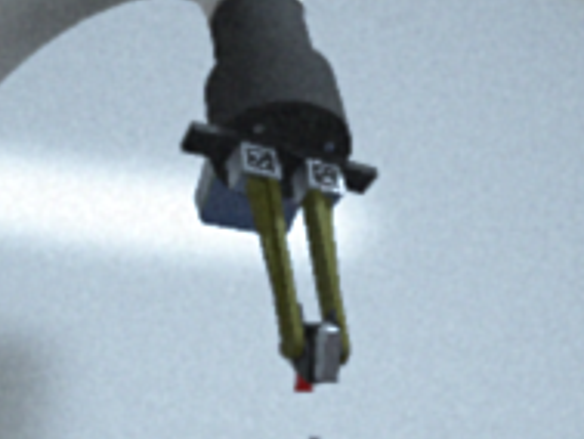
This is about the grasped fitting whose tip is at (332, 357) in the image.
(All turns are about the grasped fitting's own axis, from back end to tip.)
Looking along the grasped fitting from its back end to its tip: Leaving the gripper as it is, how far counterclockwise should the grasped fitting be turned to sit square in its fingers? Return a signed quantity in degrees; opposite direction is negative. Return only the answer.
9
